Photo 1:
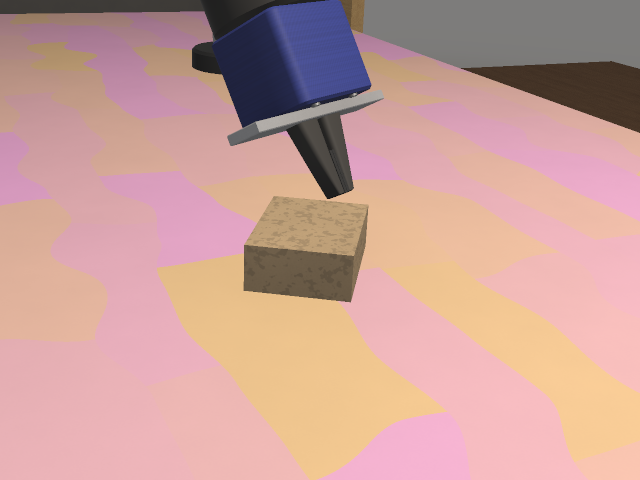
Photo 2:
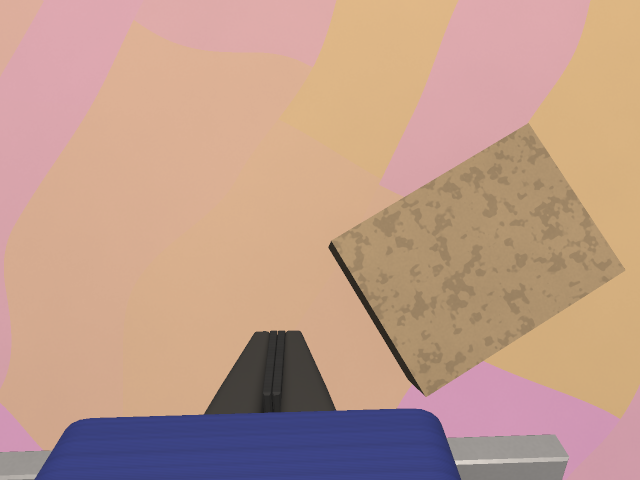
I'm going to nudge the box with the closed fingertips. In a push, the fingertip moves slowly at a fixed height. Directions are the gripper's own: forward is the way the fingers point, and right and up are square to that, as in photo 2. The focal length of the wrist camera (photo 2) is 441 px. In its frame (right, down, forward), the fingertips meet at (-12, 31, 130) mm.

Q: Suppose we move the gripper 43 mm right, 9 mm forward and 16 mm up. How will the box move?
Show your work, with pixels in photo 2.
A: The push goes from (278, 345) to (419, 278).
In photo 2, it goes mostly right.
The center of mass is at (464, 257). Projected to the push's height, it's at (471, 256).
The push's line passes through the center of mass.
Pushing right, through the center of mass, slides it with almost no turn.
Answer: It slides along with almost no turn.
